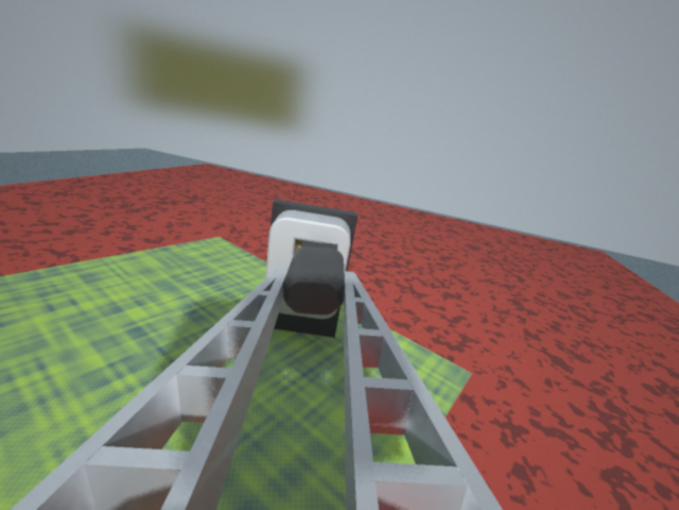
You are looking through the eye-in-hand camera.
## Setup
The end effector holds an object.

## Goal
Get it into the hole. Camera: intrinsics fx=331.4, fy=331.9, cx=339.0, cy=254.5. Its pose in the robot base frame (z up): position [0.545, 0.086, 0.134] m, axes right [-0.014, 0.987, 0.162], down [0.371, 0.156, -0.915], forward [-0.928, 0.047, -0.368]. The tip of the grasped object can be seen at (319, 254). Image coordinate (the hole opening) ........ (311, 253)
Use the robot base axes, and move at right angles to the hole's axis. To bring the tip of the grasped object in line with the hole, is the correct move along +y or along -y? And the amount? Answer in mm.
4.8 mm -y
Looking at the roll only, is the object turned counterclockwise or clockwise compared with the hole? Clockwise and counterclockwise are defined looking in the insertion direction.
Counterclockwise
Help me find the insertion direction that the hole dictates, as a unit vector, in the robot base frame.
[-1.00, 0.00, 0.00]
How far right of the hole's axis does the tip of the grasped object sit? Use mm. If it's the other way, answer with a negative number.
4.6
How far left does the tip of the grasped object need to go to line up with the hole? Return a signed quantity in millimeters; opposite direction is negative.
4.6
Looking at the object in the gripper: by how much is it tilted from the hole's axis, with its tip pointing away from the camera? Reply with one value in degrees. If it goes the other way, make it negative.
1.4
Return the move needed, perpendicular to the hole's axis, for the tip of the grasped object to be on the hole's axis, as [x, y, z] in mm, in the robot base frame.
[0.0, -4.8, -2.3]
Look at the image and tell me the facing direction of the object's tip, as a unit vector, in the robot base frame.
[-1.00, -0.01, -0.02]
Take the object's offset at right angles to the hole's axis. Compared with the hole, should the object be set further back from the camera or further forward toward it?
Further back
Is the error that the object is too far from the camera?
No
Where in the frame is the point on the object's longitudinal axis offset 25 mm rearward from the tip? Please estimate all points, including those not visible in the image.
(316, 273)
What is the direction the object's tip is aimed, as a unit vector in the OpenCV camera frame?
[0.00, -0.35, 0.94]
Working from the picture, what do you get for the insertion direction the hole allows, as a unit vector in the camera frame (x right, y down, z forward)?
[0.01, -0.37, 0.93]
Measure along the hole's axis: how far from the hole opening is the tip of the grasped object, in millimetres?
4.7 mm
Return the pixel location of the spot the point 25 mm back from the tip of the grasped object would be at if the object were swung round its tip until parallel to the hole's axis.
(316, 274)
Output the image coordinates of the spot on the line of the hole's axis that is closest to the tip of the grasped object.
(310, 256)
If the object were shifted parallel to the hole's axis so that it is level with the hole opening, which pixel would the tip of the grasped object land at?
(320, 251)
